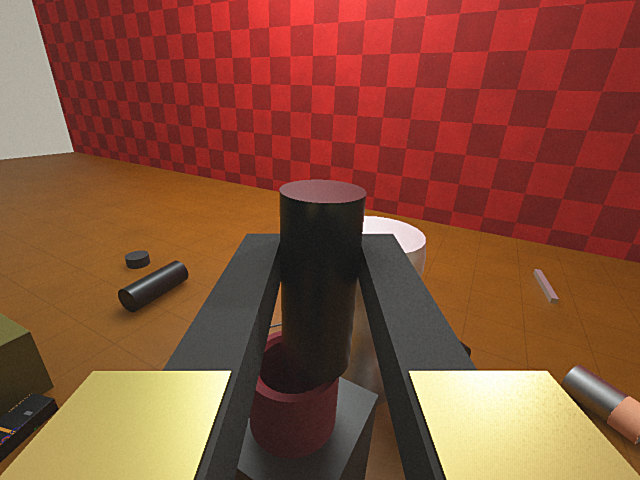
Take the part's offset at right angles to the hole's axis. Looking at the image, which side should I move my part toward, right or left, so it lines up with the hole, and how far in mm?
Left, 9.4 mm

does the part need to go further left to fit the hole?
yes

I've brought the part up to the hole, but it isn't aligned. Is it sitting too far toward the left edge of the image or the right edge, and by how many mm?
The right edge, 9.4 mm
